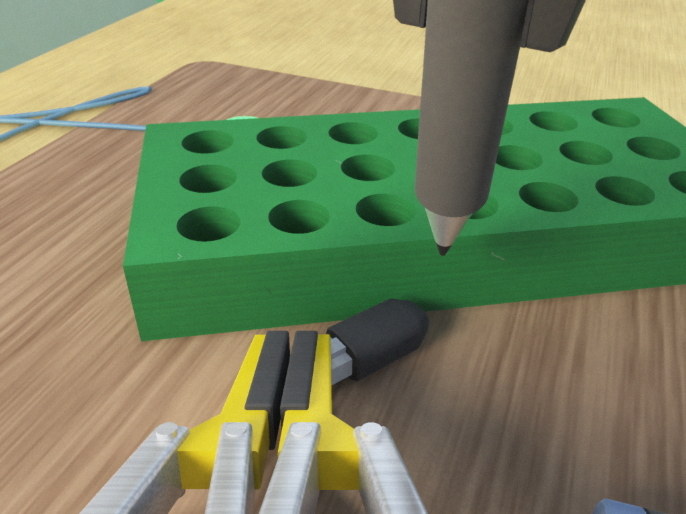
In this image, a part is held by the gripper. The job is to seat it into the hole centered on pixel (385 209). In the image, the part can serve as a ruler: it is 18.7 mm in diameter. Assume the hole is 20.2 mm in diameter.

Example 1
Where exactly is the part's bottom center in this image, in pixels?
[442, 253]
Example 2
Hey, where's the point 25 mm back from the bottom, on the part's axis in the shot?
[450, 194]
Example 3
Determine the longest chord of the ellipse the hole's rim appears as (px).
60
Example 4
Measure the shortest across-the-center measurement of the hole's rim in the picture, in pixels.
32
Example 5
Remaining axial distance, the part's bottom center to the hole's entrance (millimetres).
6 mm
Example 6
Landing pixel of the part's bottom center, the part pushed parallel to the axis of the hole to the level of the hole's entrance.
[440, 269]
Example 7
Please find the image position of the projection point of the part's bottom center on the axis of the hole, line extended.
[386, 194]
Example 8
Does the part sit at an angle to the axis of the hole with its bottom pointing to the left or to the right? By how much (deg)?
1.3 deg right
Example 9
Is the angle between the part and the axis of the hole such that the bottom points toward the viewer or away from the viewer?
Away
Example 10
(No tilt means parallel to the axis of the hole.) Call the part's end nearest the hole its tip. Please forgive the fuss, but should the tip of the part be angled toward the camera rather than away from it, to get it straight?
Yes
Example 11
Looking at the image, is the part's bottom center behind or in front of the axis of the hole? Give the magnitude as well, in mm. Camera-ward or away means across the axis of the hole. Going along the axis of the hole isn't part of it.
30 mm in front
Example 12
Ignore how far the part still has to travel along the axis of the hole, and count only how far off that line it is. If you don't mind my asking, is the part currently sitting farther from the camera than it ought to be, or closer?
closer
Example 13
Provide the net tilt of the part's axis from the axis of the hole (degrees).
17.0
